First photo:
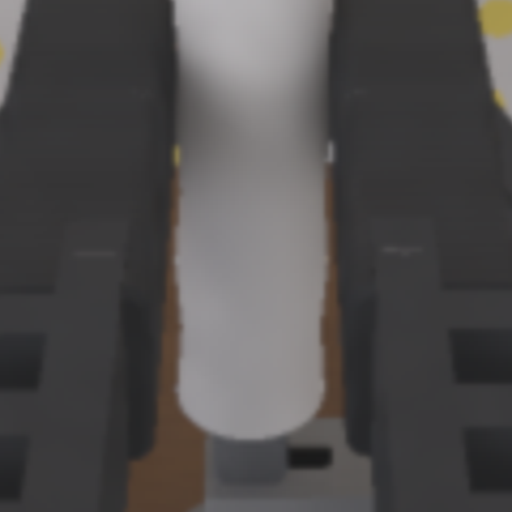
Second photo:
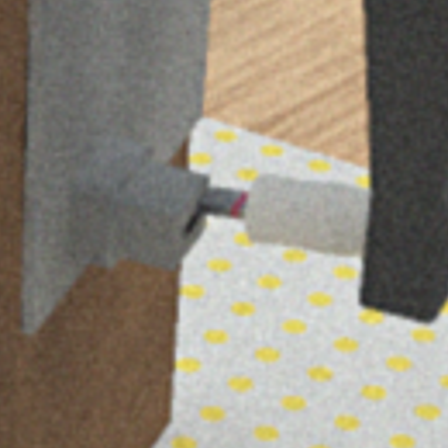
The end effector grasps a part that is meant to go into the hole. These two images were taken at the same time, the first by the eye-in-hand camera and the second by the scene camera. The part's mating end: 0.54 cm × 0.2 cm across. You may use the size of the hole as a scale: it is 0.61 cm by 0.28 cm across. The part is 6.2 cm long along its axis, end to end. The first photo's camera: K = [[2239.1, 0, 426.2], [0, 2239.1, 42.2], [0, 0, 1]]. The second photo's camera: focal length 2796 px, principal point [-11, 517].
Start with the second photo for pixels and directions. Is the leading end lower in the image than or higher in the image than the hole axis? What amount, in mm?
Higher, 3.7 mm
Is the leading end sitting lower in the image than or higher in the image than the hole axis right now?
Higher
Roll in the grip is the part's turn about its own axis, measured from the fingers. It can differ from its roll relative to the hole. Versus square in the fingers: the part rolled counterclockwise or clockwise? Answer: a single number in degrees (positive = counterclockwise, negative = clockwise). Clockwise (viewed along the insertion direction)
0
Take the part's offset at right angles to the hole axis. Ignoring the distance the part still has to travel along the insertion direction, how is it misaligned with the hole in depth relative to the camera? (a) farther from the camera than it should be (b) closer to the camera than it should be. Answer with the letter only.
a
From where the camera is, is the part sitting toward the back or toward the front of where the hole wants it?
back
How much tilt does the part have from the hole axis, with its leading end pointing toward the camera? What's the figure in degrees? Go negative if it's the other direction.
-4
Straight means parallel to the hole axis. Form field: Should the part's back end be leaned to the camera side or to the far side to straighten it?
The back end should be leaned 4° to the far side.
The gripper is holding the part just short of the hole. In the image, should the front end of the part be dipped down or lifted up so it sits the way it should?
up
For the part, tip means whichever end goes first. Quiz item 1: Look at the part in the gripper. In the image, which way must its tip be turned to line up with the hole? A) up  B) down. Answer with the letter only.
A
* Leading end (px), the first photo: [250, 475]
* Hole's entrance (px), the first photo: [291, 457]
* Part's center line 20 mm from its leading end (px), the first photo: [251, 265]
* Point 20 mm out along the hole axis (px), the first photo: [292, 230]
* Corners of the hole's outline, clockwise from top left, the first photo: [251, 446], [332, 445], [333, 468], [250, 469]
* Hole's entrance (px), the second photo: [192, 223]
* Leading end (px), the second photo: [202, 199]
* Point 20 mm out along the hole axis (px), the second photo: [322, 256]
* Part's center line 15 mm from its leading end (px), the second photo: [299, 213]
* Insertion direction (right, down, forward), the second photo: [-0.91, -0.27, 0.32]
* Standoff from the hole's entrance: 0.3 mm
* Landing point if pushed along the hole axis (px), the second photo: [200, 198]
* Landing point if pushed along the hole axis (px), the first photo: [250, 478]
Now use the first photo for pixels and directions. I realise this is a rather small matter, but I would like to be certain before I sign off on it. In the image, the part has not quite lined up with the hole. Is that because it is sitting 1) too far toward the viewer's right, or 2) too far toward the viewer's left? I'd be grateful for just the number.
2
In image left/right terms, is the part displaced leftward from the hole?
Yes
